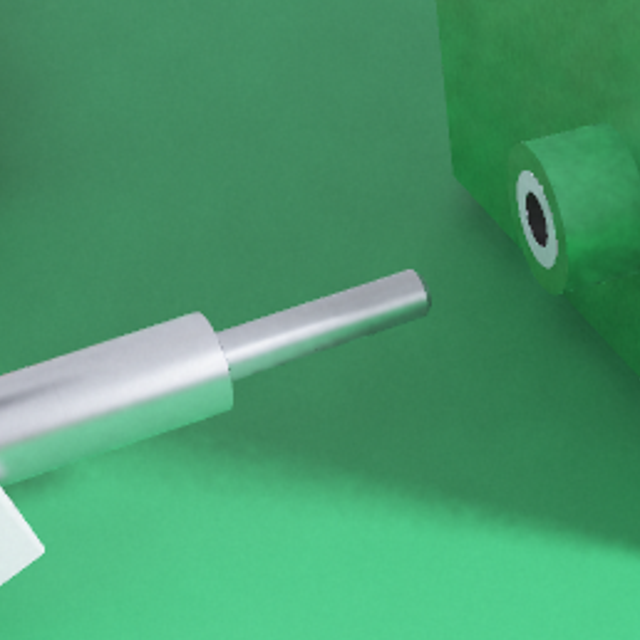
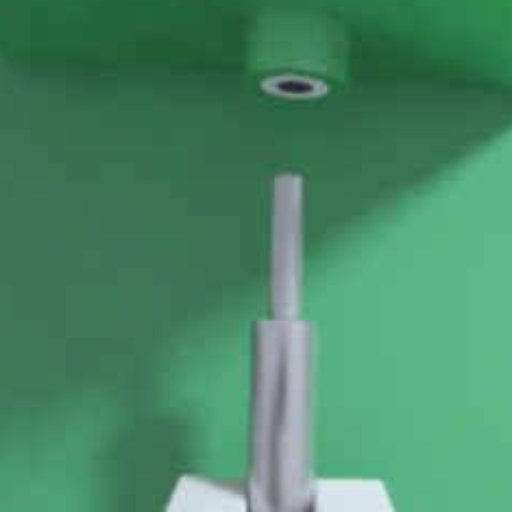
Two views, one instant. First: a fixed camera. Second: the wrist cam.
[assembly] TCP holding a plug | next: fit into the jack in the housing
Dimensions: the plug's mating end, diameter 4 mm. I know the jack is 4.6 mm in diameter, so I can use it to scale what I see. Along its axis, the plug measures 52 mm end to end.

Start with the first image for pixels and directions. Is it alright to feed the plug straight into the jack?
Not yet. Swing the plug's tail end 4 degrees up in the image, pivoting on its tip. Shift the plug 3.2 mm up in the image and 2.0 mm closer to the camera. Then guide it straight in.
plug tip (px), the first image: (424, 290)
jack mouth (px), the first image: (537, 219)
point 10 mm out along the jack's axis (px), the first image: (419, 249)
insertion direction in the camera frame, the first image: [0.91, -0.24, 0.35]
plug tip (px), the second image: (287, 174)
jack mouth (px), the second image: (294, 87)
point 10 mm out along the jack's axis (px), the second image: (288, 167)
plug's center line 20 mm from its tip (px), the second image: (283, 340)
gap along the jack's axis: 9.9 mm
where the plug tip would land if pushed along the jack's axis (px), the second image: (293, 97)
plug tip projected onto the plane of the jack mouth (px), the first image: (539, 260)
